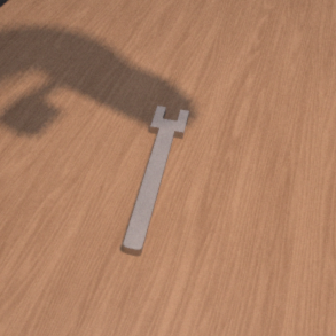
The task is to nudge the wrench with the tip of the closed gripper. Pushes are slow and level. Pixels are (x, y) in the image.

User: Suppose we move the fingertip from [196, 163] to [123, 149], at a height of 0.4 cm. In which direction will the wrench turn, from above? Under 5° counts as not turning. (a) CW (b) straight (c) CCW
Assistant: c
